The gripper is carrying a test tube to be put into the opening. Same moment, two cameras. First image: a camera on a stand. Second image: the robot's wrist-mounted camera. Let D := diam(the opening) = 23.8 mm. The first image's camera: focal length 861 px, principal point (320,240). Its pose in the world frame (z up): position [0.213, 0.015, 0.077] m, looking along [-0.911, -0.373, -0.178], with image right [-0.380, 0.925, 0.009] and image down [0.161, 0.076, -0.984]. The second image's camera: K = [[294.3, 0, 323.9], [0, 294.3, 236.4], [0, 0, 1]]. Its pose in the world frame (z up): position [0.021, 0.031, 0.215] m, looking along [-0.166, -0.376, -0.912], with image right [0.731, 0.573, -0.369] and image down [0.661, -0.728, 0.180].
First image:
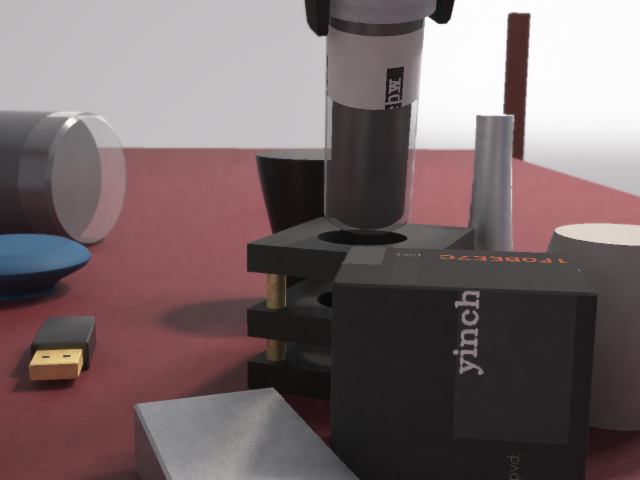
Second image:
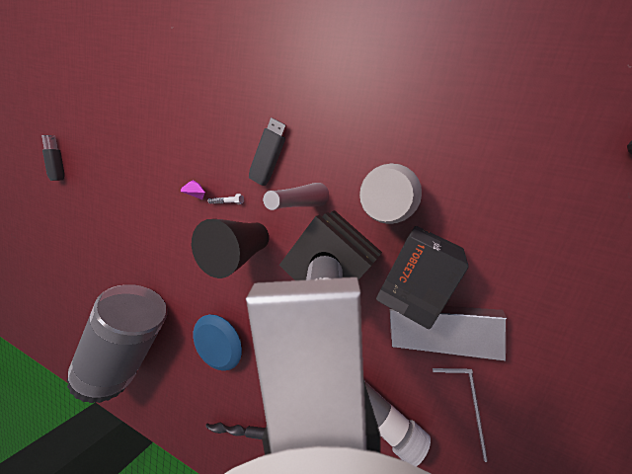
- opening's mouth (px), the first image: (362,237)
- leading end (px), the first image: (366,214)
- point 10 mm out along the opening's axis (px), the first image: (362,199)
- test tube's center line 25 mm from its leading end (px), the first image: (370,125)
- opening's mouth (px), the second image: (325,268)
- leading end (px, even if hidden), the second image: (325,271)
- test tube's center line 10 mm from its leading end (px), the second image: (324,277)
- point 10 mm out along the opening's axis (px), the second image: (319,273)
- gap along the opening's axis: 6.2 mm
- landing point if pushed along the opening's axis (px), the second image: (328,268)
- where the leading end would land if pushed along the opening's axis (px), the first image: (366,238)
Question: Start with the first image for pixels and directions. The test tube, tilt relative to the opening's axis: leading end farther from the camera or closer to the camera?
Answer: farther
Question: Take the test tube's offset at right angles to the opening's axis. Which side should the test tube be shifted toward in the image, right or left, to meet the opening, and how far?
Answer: Left, 1.1 mm
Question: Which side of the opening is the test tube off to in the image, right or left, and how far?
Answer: Right, 1.1 mm
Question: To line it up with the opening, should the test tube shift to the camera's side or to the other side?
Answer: the other side
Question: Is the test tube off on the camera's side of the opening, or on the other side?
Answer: the camera's side
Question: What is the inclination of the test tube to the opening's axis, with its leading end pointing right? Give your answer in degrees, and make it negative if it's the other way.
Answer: -1
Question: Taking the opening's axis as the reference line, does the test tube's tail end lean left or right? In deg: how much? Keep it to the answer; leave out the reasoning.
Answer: 1° right
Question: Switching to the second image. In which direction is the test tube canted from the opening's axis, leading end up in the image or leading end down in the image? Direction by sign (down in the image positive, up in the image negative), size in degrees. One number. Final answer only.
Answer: -6
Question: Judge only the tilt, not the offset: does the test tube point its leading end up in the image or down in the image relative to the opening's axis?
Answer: up
